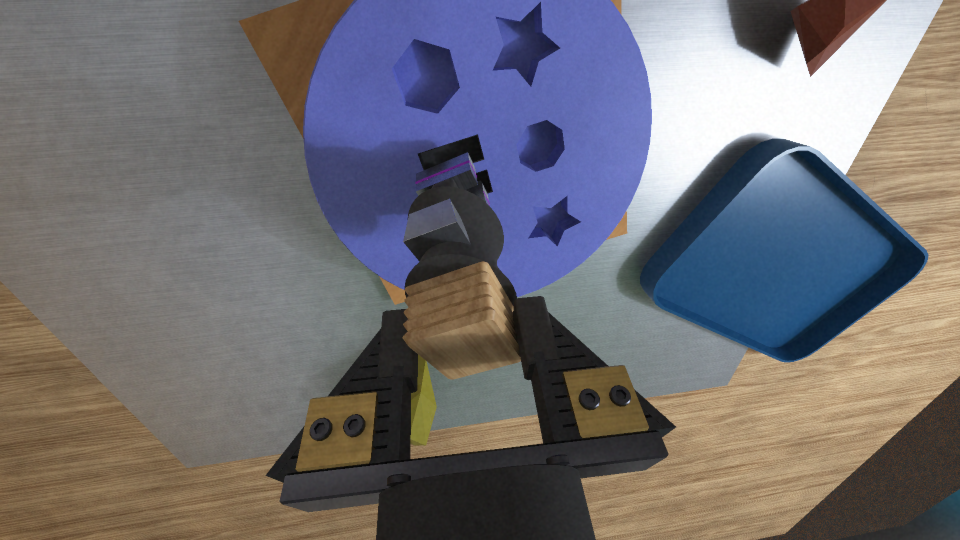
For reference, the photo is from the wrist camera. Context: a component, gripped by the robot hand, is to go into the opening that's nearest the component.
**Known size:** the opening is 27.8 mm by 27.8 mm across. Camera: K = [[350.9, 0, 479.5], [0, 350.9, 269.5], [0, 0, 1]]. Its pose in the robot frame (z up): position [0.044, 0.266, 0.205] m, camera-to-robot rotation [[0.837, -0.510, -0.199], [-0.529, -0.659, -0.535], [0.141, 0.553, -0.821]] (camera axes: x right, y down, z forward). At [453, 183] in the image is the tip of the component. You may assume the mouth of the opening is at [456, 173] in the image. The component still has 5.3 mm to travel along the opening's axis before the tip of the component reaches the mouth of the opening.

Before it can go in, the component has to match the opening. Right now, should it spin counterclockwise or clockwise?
clockwise
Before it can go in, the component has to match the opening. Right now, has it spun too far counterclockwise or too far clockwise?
counterclockwise
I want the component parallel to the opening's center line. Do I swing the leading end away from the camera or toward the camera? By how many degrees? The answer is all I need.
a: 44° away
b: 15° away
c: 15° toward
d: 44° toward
b
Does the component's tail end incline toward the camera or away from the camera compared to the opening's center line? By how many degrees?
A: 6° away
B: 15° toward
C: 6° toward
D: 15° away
D
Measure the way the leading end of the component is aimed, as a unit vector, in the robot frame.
[0.17, 0.21, -0.96]
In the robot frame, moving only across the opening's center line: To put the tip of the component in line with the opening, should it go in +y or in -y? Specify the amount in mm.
+y, 1.0 mm
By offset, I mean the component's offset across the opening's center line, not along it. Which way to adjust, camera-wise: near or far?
Near.
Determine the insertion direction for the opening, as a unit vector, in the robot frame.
[0.00, 0.00, -1.00]
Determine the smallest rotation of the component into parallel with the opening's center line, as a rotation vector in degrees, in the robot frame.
[-12, 10, 0]
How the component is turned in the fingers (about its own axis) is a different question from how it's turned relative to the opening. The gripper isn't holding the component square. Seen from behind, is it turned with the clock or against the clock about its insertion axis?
It's turned against the clock.
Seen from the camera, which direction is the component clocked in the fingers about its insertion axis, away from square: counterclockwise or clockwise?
counterclockwise
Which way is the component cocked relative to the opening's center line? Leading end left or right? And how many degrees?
Right, 5°
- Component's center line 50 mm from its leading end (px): [460, 263]
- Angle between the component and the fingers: 0°
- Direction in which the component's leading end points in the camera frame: [-0.10, -0.76, 0.64]
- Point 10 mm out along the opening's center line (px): [458, 180]
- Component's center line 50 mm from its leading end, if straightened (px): [464, 233]
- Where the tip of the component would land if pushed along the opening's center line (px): [452, 179]
